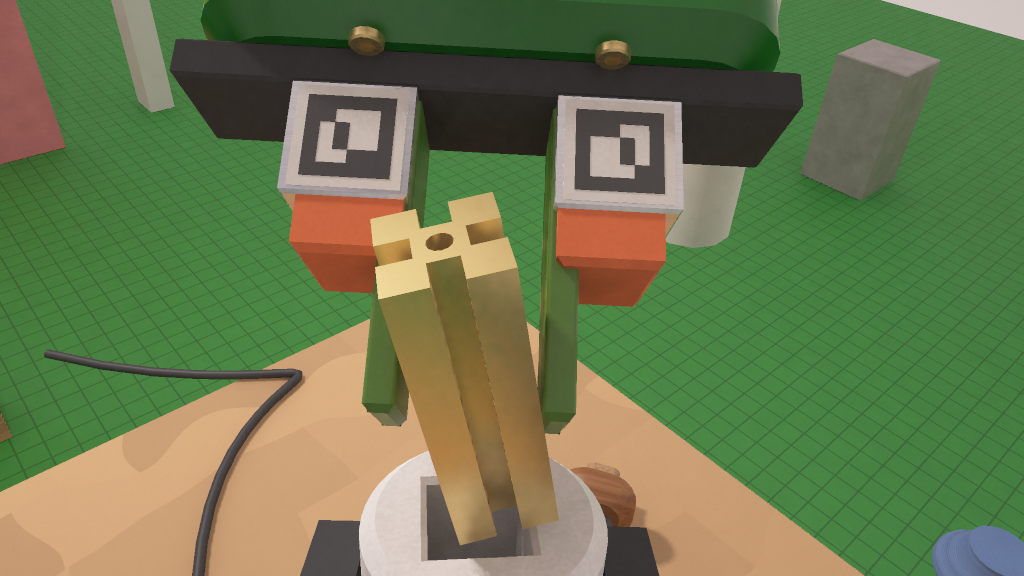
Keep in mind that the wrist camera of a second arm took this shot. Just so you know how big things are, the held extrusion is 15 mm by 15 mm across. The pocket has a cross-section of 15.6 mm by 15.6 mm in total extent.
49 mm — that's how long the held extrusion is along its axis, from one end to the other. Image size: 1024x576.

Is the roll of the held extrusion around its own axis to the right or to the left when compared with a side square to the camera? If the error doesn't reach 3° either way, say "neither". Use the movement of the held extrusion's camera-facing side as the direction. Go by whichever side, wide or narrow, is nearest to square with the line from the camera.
neither
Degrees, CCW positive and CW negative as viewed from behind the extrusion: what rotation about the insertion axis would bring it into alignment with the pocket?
-5°
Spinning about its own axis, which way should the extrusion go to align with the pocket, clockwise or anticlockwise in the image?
It should go clockwise.
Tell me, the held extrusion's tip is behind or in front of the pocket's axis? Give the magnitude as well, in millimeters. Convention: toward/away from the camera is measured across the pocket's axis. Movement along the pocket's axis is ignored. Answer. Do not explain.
1 mm behind
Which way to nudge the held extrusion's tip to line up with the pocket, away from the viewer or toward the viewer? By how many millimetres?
1 mm toward
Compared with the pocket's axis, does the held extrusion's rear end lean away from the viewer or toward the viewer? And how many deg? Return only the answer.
13° toward
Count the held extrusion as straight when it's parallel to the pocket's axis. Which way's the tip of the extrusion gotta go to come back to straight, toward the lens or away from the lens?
Toward
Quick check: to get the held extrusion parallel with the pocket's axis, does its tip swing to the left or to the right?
left
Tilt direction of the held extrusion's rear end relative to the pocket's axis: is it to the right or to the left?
left
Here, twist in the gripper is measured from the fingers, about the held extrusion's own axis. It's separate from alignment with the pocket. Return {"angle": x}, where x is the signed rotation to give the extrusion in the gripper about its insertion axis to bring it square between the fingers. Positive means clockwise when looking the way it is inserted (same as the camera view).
{"angle": 13}
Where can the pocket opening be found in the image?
(477, 513)
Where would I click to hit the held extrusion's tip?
(500, 490)
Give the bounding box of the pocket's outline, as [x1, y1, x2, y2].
[426, 477, 534, 555]
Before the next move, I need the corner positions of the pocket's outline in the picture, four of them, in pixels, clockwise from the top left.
(426, 480), (521, 477), (534, 550), (427, 555)
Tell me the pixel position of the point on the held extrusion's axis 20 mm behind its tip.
(480, 407)
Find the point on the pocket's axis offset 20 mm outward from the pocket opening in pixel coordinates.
(481, 410)
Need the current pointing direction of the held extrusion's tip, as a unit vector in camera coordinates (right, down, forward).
[0.13, 0.75, 0.65]
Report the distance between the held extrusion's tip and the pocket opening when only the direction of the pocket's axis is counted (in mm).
4
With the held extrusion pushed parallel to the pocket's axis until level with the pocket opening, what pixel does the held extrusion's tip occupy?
(499, 508)
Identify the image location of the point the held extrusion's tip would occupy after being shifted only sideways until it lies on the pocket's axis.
(478, 496)
